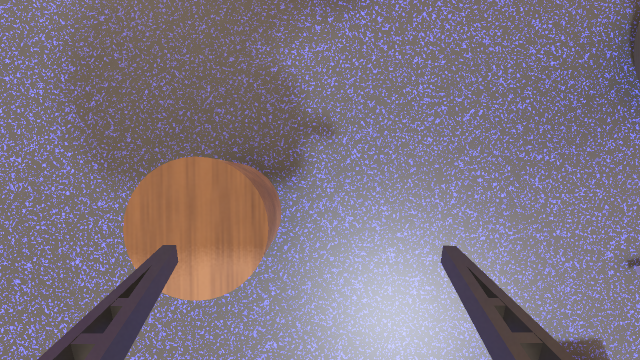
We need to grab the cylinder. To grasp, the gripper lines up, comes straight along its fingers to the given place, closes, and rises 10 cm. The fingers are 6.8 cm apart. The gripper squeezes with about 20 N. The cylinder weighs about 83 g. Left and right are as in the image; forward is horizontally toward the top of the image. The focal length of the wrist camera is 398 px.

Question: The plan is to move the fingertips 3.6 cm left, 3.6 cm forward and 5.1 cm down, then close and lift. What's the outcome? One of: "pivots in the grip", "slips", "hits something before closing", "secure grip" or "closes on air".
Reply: closes on air

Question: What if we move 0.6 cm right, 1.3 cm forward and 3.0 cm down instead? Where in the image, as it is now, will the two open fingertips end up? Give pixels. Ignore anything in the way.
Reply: (226, 195) and (431, 196)

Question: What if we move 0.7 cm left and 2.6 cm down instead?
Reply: (182, 237) and (393, 238)
